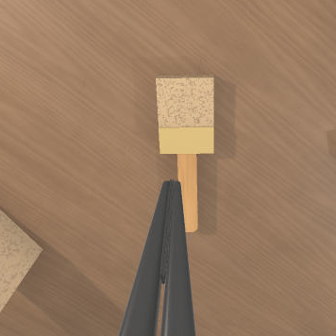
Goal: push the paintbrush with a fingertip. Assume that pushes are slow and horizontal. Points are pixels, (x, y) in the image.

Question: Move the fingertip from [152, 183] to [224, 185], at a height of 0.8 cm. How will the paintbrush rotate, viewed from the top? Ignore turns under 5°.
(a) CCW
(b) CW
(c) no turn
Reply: a

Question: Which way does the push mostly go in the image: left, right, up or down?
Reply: right
